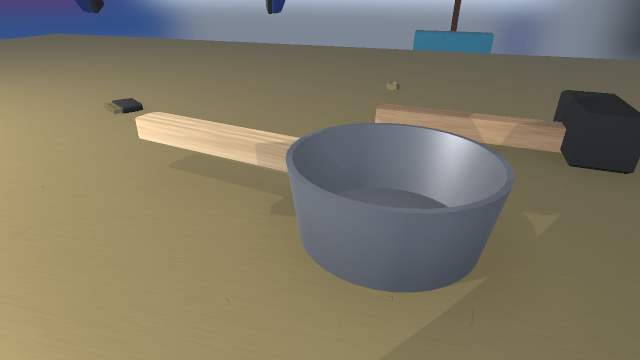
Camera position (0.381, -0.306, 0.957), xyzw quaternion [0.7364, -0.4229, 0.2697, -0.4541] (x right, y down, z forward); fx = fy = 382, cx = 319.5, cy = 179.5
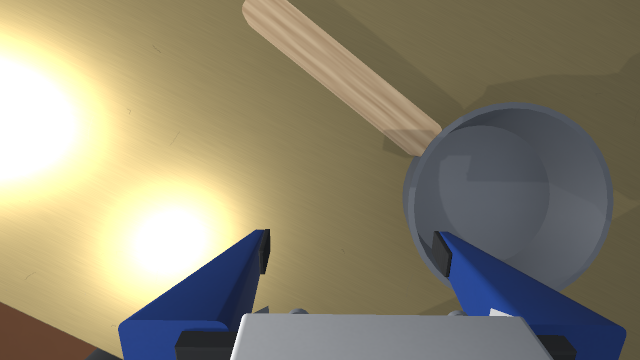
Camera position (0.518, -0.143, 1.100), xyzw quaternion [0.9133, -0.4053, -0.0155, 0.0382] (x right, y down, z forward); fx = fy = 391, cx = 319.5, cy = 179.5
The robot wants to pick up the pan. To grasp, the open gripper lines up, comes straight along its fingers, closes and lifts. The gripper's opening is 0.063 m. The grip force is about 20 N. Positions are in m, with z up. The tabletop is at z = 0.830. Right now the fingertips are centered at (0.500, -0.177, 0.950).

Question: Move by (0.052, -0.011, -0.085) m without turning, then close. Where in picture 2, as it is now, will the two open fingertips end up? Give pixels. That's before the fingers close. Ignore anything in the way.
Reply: (359, 155) and (464, 156)

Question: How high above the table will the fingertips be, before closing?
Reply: 0.035 m

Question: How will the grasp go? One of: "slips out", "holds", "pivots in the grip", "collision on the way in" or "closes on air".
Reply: pivots in the grip

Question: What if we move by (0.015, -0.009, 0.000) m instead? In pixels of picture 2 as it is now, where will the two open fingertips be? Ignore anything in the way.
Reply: (314, 226) and (476, 228)

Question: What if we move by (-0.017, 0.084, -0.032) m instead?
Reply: (118, 130) and (255, 132)

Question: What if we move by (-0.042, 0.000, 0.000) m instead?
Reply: (200, 316) and (359, 318)

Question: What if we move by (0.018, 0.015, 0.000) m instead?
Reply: (273, 178) and (436, 180)

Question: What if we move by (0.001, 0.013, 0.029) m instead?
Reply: (230, 231) and (431, 234)

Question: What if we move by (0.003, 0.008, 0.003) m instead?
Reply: (258, 221) and (423, 223)

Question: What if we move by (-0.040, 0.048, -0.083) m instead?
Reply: (183, 202) and (288, 203)
